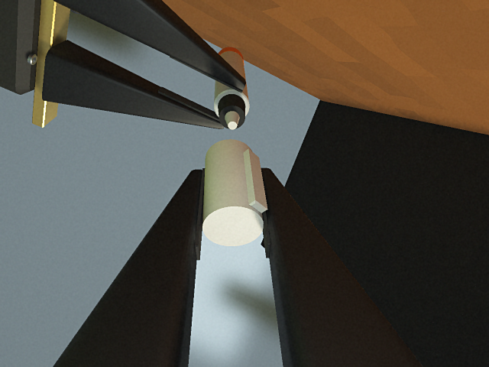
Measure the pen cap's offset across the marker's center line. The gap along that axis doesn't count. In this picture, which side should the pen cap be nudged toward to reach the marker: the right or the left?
It should be nudged toward the right.
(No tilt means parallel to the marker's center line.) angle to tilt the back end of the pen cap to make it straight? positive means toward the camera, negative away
+2°
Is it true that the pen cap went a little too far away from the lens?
No
